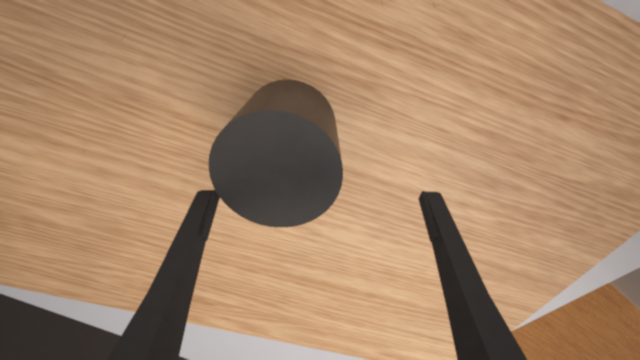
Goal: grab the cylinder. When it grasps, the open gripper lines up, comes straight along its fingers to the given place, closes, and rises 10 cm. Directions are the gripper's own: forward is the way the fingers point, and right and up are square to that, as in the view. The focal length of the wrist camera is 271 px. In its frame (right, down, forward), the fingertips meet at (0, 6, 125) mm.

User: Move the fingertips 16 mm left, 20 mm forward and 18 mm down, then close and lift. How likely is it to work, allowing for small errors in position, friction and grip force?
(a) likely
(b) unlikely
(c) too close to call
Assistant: b

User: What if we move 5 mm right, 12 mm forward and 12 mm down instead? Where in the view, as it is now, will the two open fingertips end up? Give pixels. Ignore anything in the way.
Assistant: (241, 188) and (417, 189)

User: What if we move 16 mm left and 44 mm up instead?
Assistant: (133, 115) and (409, 117)

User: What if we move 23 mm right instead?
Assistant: (269, 193) and (470, 194)

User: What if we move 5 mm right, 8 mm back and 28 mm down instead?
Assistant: (238, 237) and (416, 238)

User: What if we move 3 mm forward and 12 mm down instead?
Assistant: (227, 202) and (411, 203)
